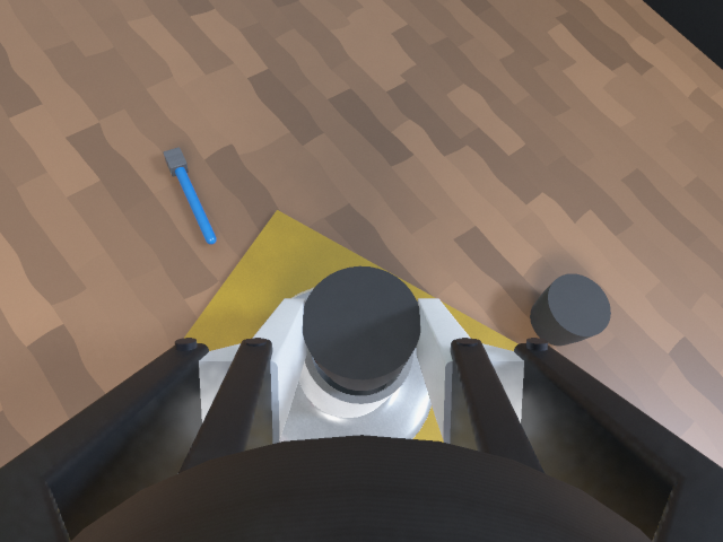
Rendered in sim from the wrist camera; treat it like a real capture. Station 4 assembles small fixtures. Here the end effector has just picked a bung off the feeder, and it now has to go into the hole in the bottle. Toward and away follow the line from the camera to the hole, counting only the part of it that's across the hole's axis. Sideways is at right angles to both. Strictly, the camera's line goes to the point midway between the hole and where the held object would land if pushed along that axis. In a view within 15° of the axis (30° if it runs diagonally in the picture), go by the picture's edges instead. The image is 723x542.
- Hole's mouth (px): (358, 347)
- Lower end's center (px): (361, 347)
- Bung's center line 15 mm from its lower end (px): (361, 333)
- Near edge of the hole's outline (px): (334, 388)
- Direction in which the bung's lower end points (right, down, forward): [0.00, 0.42, 0.91]
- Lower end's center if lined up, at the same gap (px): (361, 342)
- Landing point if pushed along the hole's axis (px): (358, 352)
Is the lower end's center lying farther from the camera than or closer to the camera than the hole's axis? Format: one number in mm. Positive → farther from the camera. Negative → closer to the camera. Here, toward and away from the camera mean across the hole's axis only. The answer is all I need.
-1.5
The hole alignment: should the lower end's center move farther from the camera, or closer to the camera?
Farther
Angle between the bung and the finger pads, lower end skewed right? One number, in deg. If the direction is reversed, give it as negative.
0
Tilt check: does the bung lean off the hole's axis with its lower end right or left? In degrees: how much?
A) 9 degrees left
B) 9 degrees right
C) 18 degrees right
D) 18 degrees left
B
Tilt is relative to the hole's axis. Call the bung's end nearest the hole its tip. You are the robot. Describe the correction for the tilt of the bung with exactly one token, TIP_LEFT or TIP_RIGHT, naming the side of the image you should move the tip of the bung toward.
TIP_LEFT
